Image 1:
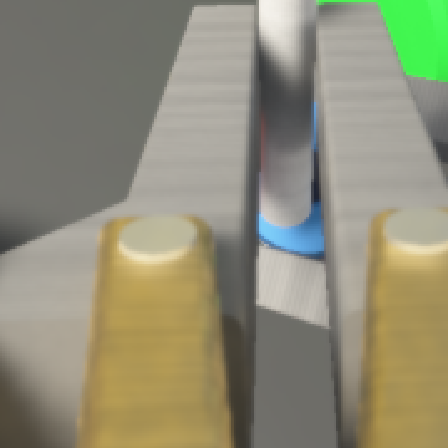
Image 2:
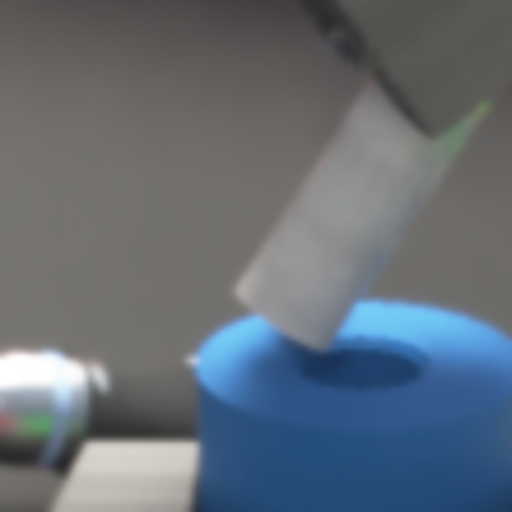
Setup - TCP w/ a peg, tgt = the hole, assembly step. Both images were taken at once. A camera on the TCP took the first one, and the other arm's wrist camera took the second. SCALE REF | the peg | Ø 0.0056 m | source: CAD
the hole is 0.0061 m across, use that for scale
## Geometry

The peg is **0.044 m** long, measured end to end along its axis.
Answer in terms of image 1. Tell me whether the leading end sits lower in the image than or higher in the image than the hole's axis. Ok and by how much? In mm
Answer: 3.5 mm lower

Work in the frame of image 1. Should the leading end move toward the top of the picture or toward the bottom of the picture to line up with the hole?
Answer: up

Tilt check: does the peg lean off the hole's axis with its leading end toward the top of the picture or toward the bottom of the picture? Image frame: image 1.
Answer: down

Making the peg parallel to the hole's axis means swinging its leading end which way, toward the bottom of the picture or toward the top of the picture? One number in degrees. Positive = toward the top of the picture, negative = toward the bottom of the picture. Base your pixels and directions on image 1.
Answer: +33.1

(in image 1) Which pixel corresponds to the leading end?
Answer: (285, 206)

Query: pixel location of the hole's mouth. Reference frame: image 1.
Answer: (308, 175)

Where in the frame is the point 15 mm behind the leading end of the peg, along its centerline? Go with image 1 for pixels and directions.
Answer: (286, 114)

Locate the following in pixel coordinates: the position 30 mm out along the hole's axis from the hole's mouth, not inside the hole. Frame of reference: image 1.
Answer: (311, 137)

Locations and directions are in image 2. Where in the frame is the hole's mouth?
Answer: (361, 362)

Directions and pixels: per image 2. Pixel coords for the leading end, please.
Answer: (282, 318)

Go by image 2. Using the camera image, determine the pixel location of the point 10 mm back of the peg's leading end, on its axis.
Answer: (388, 155)

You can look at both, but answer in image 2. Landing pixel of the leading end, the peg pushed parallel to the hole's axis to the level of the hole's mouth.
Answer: (282, 349)

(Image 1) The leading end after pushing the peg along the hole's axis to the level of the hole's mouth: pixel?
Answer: (285, 207)
